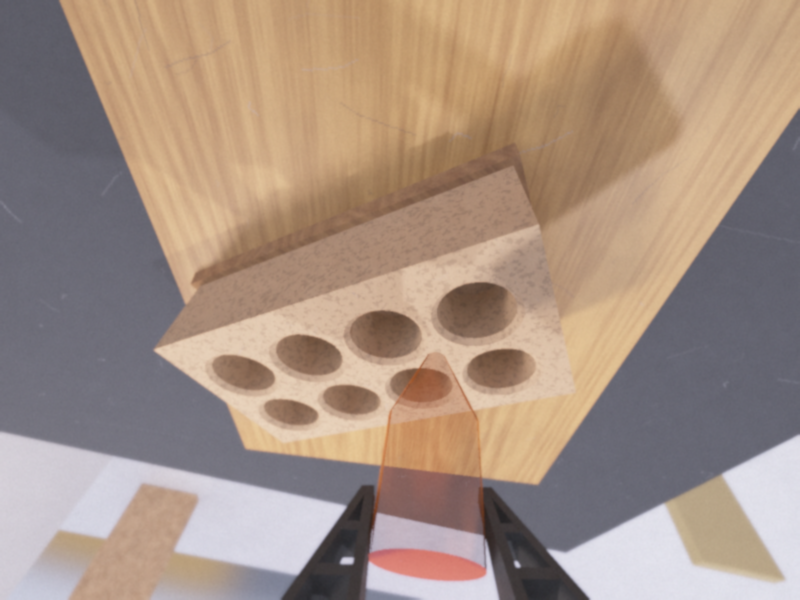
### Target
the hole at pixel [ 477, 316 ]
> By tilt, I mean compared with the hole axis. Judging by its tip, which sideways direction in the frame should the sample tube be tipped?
Left

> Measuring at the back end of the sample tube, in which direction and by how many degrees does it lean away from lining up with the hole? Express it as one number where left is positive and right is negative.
+2.9°

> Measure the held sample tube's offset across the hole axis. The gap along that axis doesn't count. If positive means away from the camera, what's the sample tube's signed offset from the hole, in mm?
+7.9 mm

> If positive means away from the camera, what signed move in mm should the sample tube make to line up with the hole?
-7.9 mm

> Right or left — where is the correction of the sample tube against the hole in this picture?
Right

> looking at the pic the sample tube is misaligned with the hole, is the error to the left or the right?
to the left

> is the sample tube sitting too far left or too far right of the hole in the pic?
too far left
